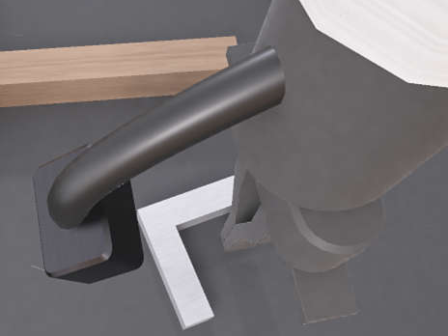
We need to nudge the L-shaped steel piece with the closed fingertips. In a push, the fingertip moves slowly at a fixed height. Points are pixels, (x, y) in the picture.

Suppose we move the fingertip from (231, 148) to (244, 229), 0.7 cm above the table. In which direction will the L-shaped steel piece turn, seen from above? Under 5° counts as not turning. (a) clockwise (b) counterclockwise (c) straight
a
